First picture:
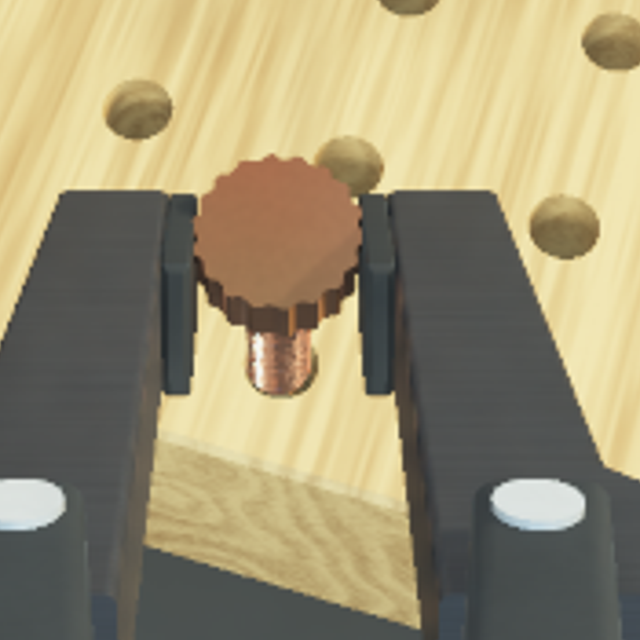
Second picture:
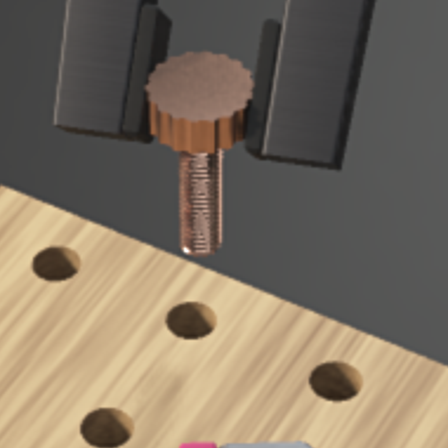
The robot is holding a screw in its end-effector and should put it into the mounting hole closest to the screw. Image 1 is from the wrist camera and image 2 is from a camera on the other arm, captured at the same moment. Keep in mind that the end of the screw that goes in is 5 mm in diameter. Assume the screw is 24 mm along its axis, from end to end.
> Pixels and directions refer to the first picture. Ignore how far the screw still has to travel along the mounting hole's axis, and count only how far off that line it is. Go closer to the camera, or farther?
Farther.
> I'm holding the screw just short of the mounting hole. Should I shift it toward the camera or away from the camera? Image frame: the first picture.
I should shift it away from the camera.
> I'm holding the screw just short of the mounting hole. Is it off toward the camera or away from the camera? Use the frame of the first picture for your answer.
It's off toward the camera.
